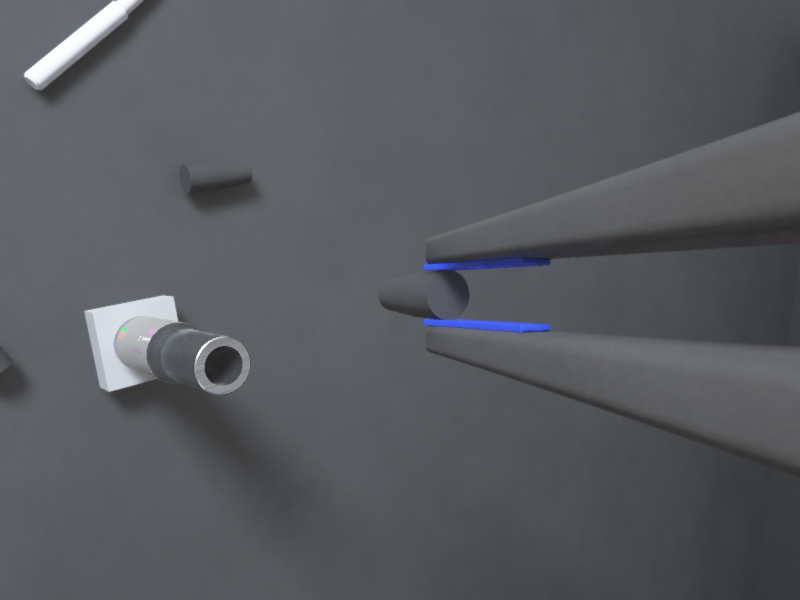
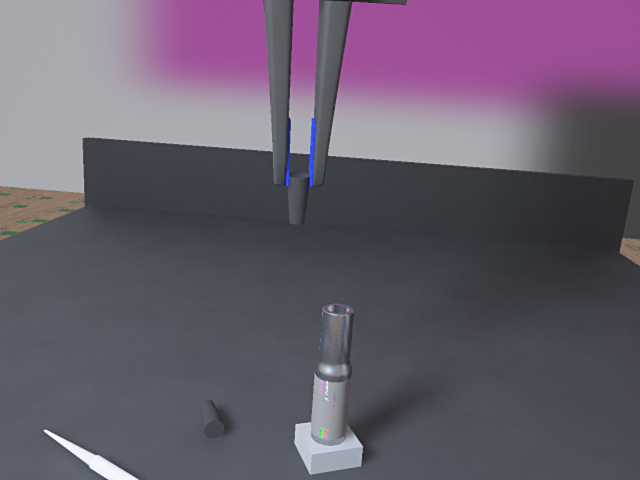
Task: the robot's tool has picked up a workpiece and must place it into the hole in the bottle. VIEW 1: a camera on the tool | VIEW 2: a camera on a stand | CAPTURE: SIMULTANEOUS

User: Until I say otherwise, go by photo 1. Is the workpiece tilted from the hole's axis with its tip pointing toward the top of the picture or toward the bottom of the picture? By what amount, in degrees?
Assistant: Down, 0.3°

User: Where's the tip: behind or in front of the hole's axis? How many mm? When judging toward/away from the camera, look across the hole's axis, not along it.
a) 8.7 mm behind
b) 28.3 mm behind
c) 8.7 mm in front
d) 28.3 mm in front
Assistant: b

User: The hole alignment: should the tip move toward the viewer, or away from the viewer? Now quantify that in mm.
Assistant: Toward, 28.3 mm

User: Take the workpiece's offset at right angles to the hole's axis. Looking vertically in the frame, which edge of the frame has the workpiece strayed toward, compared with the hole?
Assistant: The top edge

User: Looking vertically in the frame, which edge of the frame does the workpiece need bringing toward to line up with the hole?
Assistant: The bottom edge

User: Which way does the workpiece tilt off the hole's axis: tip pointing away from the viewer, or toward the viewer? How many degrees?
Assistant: Away, 9.0°

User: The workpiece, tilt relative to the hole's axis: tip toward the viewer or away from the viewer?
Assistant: Away
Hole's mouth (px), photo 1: (223, 365)
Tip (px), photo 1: (392, 294)
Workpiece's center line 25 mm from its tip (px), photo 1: (438, 294)
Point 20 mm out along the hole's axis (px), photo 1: (251, 373)
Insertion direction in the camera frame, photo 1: [-0.61, -0.03, 0.79]
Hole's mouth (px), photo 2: (338, 309)
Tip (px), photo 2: (296, 221)
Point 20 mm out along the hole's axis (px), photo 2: (341, 276)
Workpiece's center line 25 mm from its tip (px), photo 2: (298, 182)
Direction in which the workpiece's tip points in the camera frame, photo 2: [-0.06, 0.91, 0.40]
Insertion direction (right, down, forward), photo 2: [-0.07, 0.97, 0.25]
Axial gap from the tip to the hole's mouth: 43.7 mm
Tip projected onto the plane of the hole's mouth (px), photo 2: (293, 289)
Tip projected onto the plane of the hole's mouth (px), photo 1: (315, 291)

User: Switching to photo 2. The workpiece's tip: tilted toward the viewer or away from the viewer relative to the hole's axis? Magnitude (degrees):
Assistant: Away, 9.0°

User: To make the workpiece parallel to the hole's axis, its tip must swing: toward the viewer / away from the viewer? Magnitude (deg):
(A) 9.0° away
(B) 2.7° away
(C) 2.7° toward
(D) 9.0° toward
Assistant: D

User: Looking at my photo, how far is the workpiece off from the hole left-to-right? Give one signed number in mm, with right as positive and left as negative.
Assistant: -28.2 mm

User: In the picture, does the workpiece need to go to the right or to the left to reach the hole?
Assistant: It needs to go to the right.
